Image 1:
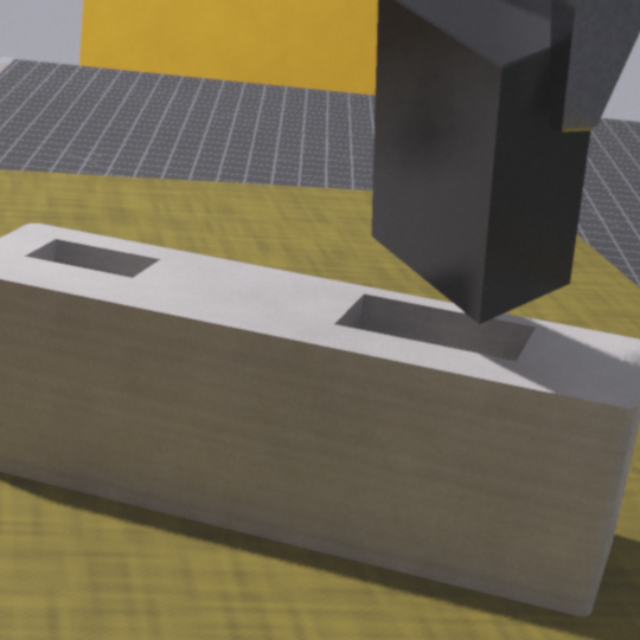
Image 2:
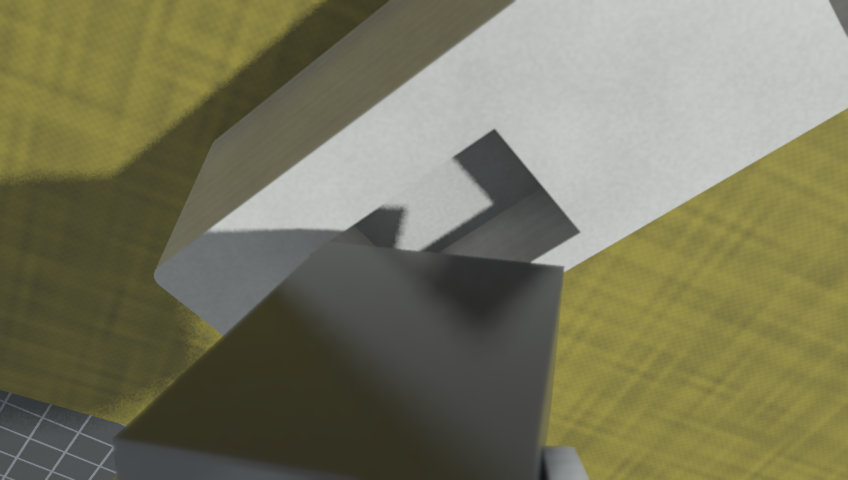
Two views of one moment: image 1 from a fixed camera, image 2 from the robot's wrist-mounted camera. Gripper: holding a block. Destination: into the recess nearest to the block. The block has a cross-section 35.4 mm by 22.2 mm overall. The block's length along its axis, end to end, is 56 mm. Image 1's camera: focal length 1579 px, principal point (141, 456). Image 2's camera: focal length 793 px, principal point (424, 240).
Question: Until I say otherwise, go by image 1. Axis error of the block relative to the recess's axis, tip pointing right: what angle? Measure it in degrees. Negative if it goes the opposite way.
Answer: 4

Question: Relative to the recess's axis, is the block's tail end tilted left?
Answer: Yes
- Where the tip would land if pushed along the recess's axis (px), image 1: (457, 324)
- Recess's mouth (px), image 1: (436, 325)
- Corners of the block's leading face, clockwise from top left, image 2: (329, 243), (561, 267), (549, 400), (329, 370)
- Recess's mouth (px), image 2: (444, 243)

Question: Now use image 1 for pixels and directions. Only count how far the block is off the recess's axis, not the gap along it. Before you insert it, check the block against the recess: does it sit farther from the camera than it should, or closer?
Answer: Farther
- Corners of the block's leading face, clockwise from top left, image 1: (374, 238), (457, 203), (566, 285), (479, 324)
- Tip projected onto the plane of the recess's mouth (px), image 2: (437, 266)
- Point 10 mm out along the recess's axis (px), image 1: (443, 278)
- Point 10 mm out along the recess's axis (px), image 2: (445, 282)
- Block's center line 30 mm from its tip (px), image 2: (387, 426)
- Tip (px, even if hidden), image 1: (468, 261)
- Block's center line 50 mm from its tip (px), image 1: (485, 36)

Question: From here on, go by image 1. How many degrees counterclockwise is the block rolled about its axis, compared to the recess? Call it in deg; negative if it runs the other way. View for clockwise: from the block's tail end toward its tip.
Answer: -38

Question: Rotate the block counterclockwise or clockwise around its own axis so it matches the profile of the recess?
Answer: Counterclockwise

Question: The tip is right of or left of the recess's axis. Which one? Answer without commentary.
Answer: Right

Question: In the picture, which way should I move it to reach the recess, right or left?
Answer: left

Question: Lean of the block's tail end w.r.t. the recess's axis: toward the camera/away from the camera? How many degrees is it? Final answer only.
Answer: Toward, 21 degrees
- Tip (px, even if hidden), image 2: (439, 322)
